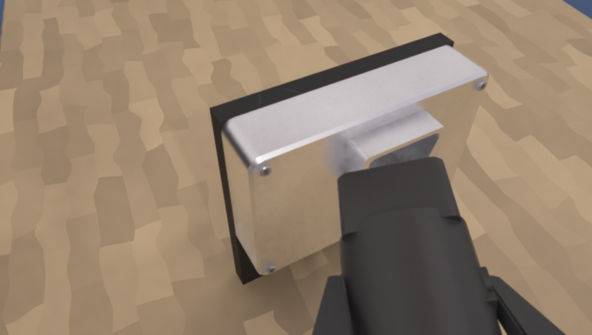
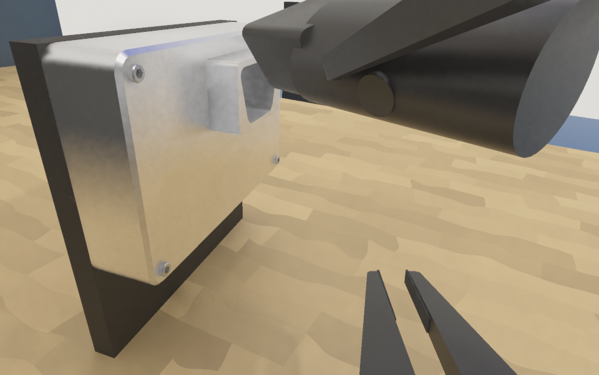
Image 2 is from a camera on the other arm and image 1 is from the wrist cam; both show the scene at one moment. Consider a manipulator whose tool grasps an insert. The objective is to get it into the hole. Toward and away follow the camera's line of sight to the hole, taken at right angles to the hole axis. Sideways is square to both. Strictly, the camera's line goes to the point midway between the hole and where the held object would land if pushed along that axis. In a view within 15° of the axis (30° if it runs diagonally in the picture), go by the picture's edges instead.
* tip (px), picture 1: (391, 185)
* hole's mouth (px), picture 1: (401, 165)
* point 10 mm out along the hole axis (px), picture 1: (418, 182)
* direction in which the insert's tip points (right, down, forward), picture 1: [0.00, -0.70, 0.71]
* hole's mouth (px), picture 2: (260, 90)
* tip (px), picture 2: (290, 43)
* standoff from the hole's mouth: 0.0193 m
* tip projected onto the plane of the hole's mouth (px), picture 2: (229, 38)
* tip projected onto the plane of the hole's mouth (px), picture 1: (356, 147)

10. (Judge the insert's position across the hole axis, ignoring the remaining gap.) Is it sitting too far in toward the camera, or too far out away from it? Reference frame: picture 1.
Too far in toward the camera

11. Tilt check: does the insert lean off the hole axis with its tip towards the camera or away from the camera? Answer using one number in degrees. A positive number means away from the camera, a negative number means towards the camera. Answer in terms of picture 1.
20.0

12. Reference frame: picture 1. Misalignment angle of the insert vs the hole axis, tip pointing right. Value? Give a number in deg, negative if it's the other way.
22.3

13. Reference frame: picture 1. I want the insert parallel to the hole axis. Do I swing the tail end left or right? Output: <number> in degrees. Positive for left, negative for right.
-22.3

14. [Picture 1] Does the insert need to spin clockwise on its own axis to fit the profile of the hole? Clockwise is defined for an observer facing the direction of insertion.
yes
